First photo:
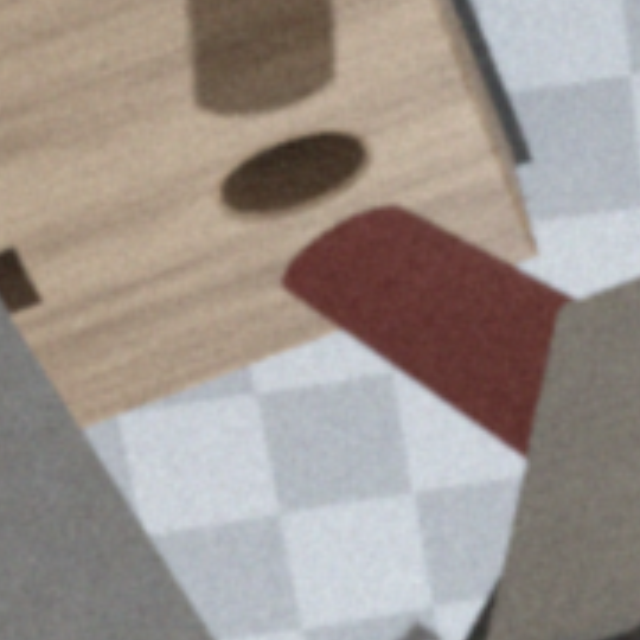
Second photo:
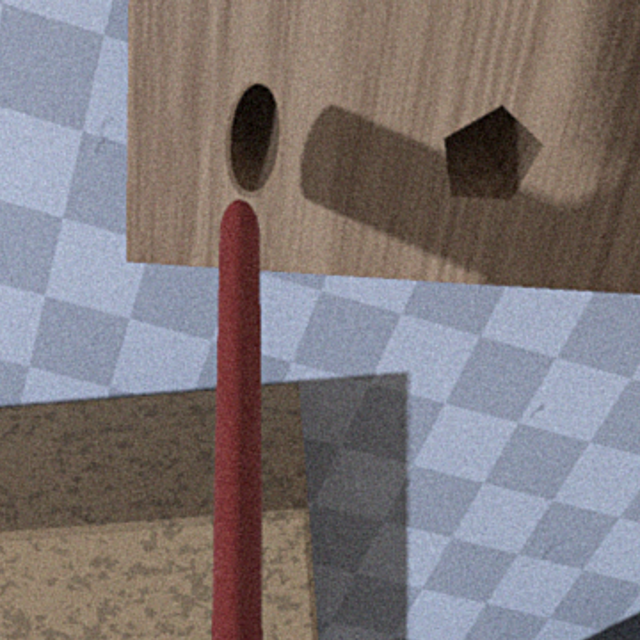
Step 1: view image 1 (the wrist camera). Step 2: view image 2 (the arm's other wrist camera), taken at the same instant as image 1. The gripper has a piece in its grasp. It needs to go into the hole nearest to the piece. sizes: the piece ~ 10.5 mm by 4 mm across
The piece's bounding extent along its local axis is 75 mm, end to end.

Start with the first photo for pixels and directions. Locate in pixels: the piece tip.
[345, 249]
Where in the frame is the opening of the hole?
[292, 174]
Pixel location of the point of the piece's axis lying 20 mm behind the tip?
[448, 311]
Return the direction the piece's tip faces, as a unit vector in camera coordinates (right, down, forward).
[-0.47, -0.25, 0.84]
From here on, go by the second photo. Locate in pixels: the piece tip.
[239, 240]
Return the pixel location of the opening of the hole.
[254, 141]
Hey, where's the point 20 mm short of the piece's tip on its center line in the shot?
[238, 408]
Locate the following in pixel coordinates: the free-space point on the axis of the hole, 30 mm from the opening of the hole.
[260, 279]
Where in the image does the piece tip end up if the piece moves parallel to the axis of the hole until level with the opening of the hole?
[239, 171]
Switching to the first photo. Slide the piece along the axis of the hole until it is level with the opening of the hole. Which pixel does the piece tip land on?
[341, 175]
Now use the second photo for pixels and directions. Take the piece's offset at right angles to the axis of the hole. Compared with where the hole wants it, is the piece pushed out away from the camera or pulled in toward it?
Pushed out
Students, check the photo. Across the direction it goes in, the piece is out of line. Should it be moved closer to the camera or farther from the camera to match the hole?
Closer
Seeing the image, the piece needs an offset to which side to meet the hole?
The right
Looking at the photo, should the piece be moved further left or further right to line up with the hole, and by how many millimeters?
Further right, 1.7 mm
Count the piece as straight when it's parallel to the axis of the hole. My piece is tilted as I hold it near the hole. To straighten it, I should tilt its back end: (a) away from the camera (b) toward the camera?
b
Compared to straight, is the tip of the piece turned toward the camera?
Yes
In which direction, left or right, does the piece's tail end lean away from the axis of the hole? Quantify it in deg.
1° left
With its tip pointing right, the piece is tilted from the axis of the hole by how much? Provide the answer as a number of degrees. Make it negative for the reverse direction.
1
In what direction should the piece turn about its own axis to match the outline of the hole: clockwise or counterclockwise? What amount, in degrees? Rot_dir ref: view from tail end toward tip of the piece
5° clockwise
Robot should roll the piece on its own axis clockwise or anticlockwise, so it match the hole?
clockwise
